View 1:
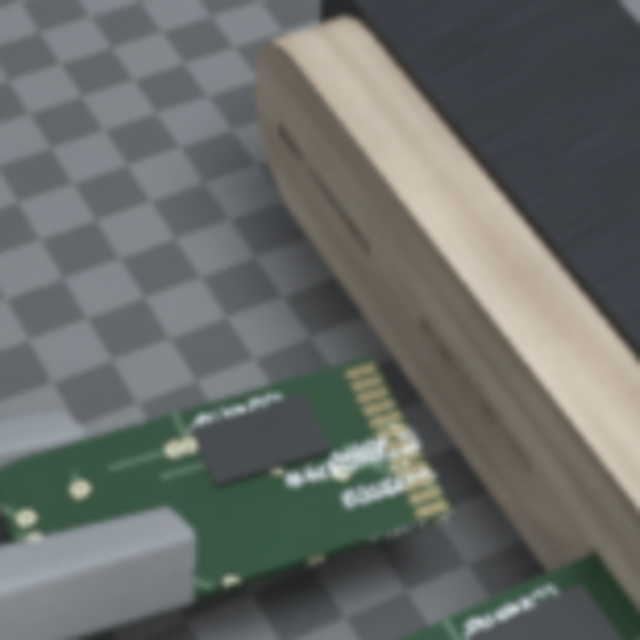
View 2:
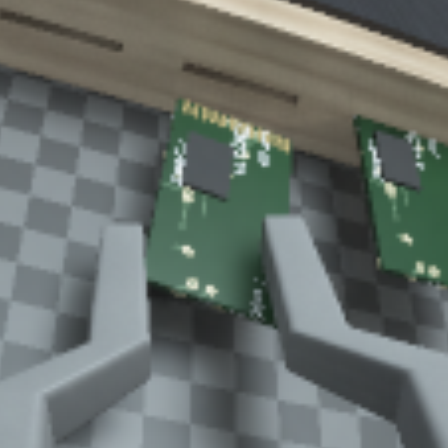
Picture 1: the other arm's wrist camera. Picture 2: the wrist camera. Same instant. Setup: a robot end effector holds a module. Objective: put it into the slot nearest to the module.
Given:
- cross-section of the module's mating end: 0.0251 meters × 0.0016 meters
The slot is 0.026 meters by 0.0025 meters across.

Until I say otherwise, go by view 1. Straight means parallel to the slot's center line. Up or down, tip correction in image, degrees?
Up 5°

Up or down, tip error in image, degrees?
Down 5°

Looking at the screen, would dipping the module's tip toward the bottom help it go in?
No

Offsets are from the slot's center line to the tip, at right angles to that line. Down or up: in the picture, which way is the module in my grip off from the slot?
down

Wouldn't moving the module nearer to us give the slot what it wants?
Yes

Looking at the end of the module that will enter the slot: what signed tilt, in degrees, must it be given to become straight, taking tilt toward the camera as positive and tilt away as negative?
-4°
